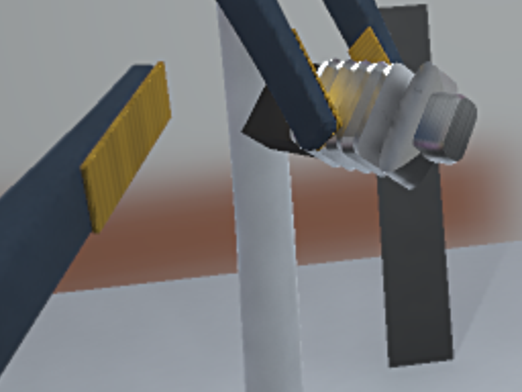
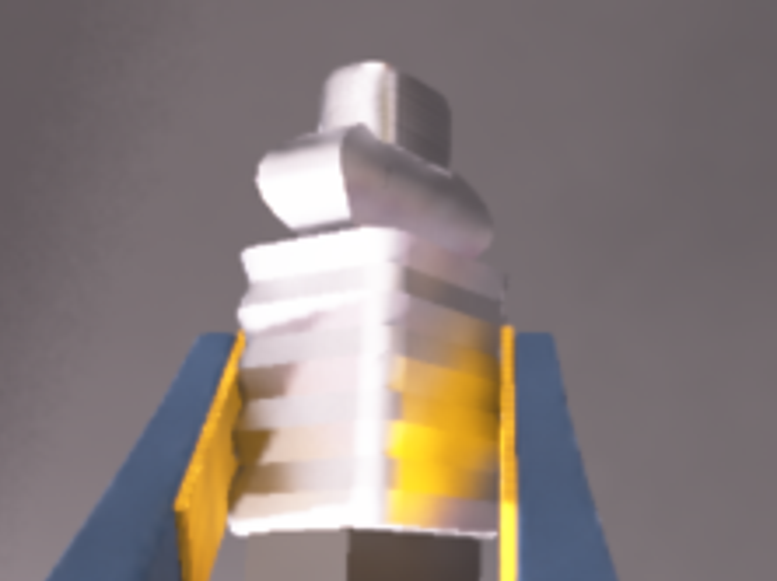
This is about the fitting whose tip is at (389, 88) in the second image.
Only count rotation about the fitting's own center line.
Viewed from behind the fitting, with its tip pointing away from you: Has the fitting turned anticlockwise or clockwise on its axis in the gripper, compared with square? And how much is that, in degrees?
31.0° anticlockwise
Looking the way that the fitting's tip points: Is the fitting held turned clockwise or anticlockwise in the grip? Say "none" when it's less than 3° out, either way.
Anticlockwise
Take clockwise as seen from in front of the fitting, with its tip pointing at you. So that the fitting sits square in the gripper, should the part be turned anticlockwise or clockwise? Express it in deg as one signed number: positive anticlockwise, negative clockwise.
+31.0
